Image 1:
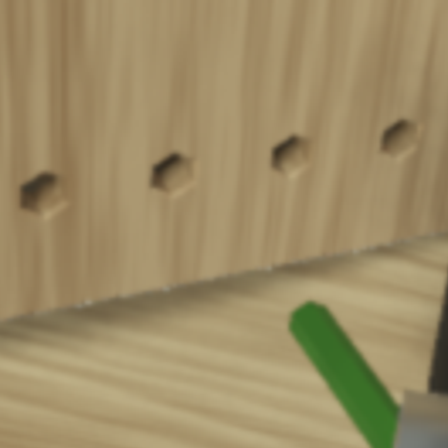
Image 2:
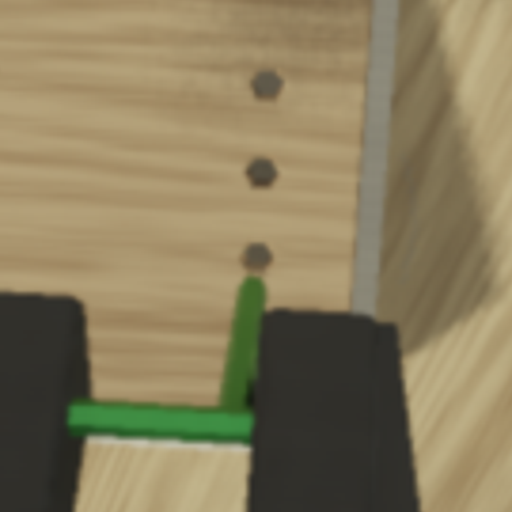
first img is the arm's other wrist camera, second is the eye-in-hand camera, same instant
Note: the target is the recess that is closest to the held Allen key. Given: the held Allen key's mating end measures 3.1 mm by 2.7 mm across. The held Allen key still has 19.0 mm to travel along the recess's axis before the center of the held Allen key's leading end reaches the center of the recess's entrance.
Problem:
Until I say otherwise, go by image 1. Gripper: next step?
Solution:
Move the held Allen key 2.0 mm to the left and 1.4 mm toward the viewer. Then guide it straight in.
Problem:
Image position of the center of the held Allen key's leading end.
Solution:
(305, 315)
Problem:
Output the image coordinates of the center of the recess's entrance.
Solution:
(174, 175)
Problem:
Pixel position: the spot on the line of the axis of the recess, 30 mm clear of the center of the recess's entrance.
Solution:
(343, 422)
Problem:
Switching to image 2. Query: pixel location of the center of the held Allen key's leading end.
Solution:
(253, 287)
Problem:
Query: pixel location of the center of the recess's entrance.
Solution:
(258, 257)
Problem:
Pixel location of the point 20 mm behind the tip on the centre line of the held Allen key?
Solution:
(243, 353)
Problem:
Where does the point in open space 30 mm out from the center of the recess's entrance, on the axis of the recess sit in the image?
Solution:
(245, 345)
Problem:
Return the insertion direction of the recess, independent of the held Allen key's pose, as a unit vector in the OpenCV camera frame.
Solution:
[-0.01, -0.26, 0.97]
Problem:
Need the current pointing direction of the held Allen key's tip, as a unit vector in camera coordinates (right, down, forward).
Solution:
[-0.01, -0.26, 0.97]
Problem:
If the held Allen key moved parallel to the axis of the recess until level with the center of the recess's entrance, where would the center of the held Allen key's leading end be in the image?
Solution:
(260, 237)
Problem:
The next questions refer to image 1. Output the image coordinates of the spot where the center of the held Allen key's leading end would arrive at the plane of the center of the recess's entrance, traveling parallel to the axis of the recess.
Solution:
(203, 172)
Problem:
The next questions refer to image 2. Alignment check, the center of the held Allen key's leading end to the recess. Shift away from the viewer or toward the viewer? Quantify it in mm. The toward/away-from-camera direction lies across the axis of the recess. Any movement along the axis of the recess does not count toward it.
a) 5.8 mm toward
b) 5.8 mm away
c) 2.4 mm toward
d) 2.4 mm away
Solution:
d
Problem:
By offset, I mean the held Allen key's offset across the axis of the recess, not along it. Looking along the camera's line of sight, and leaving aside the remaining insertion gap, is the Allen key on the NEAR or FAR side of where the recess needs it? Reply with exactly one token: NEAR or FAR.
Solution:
NEAR
